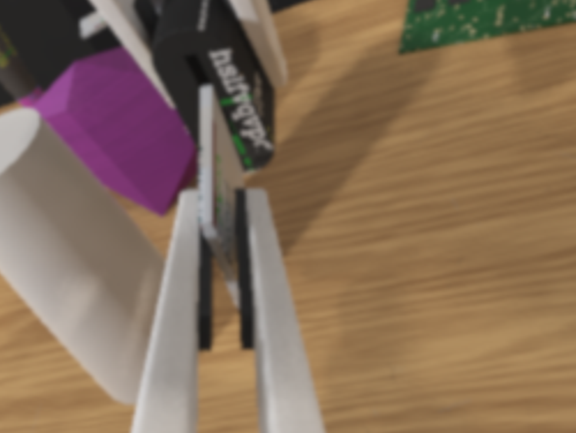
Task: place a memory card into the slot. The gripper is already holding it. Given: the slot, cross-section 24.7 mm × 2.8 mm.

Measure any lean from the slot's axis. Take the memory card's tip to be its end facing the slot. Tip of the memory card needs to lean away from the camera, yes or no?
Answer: No

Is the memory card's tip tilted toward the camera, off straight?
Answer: No.

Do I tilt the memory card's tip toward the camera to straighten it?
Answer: Yes.

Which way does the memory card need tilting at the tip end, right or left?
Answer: Right

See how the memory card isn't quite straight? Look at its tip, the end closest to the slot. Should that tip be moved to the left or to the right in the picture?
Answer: Right

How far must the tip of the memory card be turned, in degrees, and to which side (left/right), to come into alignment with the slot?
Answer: 4.4 degrees, right

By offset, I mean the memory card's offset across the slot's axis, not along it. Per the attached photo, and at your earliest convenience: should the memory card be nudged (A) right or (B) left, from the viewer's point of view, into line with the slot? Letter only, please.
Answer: B

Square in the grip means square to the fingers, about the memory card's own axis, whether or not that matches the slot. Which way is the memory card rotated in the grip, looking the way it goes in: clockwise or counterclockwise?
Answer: counterclockwise

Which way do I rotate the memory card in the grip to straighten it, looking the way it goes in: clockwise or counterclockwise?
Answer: clockwise

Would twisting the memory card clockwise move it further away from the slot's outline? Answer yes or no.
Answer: Yes

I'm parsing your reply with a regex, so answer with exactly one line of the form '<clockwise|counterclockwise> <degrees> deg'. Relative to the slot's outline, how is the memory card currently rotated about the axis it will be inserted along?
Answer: clockwise 4.6 deg

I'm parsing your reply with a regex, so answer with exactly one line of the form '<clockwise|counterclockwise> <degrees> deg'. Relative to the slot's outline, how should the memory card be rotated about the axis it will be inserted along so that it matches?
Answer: counterclockwise 4.6 deg
